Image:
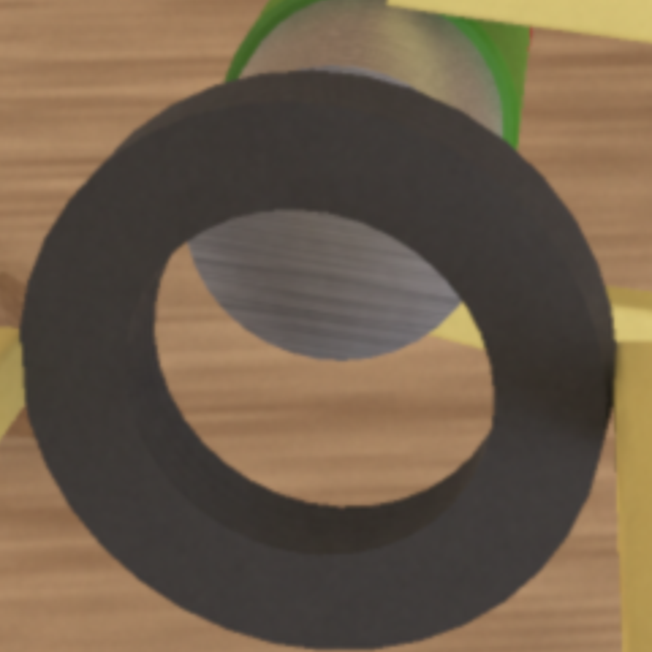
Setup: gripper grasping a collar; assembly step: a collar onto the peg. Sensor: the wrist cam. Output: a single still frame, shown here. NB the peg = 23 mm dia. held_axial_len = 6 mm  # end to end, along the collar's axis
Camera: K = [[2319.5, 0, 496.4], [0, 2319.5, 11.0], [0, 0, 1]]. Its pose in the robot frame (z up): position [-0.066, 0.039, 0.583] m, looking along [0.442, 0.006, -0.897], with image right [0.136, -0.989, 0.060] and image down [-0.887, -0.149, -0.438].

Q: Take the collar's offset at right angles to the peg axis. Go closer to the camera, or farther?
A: Closer.

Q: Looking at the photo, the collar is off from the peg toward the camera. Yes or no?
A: No

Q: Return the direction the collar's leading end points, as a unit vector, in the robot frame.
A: [0.70, -0.11, -0.71]

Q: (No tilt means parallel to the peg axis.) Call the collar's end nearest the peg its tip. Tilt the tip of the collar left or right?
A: Left

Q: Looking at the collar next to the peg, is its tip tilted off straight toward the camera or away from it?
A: Its tip is tilted off toward the camera.

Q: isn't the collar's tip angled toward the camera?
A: yes
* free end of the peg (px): [336, 215]
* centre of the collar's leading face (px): [330, 343]
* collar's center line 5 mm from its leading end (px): [312, 376]
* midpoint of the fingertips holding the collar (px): [322, 365]
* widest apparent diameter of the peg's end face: 308 px
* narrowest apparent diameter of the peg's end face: 292 px
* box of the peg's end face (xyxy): [183, 65, 490, 360]
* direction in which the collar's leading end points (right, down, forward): [0.16, -0.29, 0.94]
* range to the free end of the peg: 17.4 cm
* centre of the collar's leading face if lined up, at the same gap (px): [301, 314]
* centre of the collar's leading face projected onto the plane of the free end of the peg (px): [361, 240]
